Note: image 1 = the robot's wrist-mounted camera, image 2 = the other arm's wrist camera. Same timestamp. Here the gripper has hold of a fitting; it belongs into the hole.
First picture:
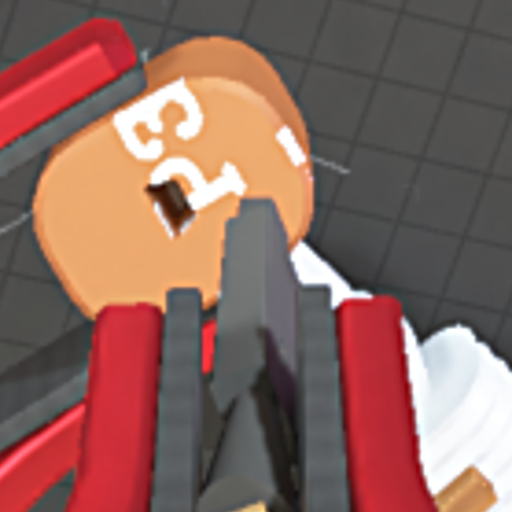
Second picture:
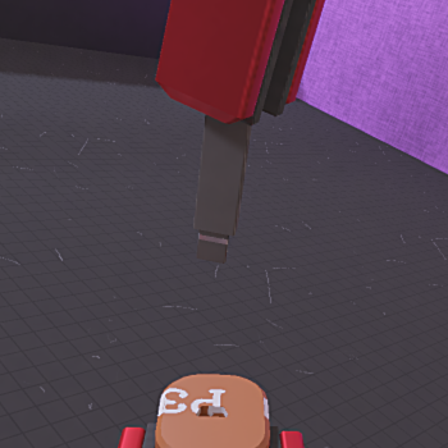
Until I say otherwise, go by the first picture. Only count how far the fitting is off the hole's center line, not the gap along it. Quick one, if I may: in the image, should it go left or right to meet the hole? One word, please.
left
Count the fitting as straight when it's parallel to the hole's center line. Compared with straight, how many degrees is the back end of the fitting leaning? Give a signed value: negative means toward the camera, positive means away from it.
+6°
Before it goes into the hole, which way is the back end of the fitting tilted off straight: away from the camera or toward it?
The back end is tilted 6° away from the camera.
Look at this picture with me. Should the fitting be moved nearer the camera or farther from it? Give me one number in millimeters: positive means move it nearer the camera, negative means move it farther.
-6.5 mm
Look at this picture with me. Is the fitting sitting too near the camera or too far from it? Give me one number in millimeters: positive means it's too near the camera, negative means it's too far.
+6.5 mm
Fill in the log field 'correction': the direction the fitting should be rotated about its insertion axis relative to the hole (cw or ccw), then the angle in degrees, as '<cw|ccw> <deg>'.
ccw 9
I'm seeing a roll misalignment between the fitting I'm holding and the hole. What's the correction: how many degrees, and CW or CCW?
9° CCW
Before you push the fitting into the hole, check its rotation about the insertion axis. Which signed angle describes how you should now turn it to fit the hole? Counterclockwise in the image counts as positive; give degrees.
+9°
